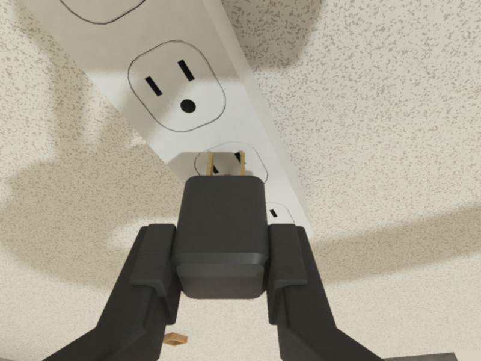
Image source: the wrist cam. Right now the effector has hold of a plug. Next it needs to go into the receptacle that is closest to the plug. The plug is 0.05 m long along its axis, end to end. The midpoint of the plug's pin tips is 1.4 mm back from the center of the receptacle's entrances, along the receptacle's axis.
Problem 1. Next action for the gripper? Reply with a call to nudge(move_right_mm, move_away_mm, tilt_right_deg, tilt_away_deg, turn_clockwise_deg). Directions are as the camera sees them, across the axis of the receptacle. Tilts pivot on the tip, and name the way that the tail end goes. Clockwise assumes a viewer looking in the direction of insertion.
nudge(1.9, 3.8, 0, 0, -25)
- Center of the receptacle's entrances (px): (231, 171)
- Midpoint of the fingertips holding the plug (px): (223, 248)
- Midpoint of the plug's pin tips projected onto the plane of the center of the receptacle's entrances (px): (227, 164)
